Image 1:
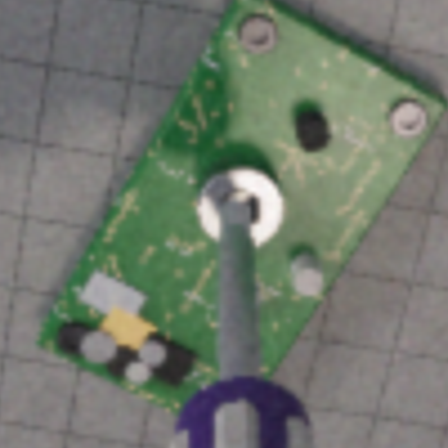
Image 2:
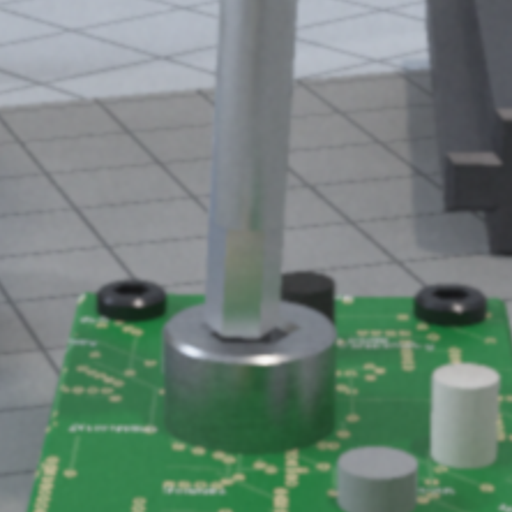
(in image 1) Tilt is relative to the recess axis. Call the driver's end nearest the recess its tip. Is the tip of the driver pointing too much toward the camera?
Yes
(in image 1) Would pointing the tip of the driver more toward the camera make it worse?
Yes
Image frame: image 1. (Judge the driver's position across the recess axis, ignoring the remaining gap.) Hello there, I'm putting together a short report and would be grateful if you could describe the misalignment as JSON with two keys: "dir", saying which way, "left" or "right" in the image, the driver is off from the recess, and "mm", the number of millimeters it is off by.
{"dir": "left", "mm": 1}
